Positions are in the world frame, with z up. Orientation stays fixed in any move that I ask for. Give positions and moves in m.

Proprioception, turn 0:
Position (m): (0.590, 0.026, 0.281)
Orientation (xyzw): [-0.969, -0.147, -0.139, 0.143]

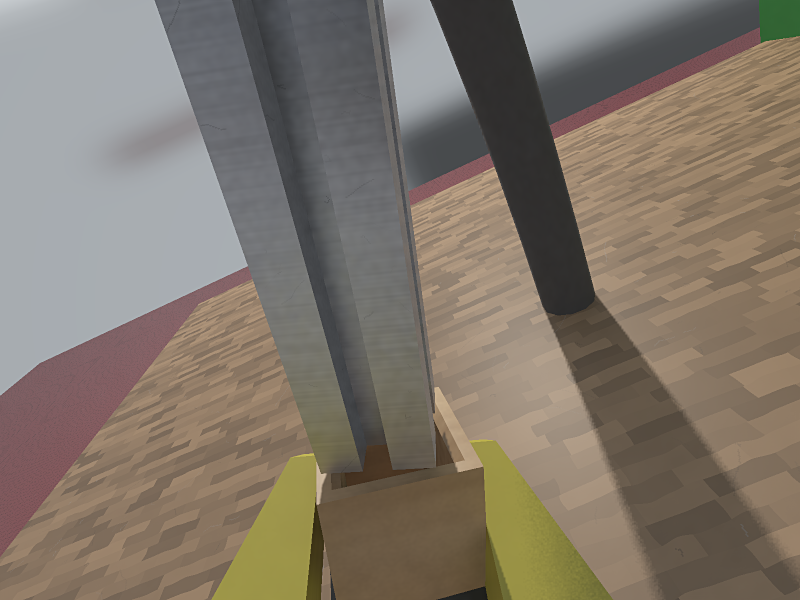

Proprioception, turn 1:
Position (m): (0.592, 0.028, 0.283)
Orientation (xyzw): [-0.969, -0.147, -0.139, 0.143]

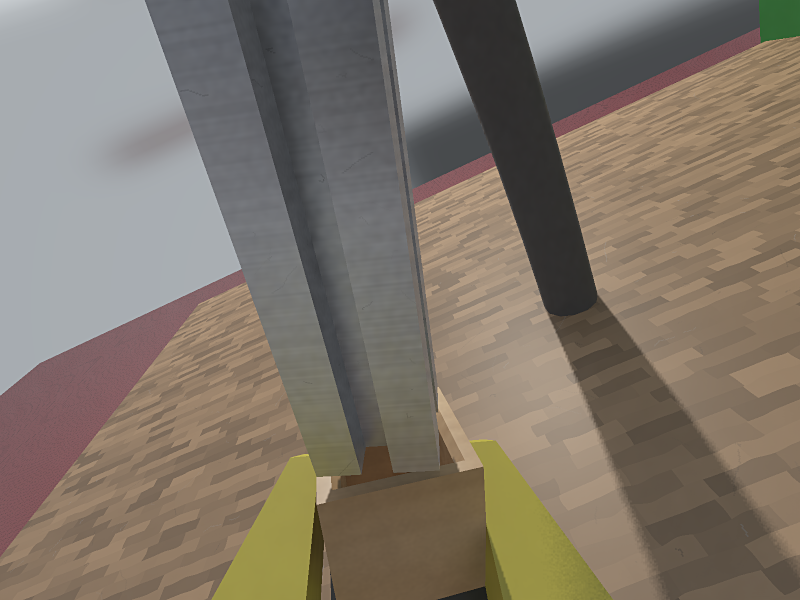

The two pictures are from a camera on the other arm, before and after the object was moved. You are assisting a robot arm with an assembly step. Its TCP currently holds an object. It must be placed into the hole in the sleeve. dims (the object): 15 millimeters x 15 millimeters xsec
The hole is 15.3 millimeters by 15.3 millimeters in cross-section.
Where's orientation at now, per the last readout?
[-0.969, -0.147, -0.139, 0.143]
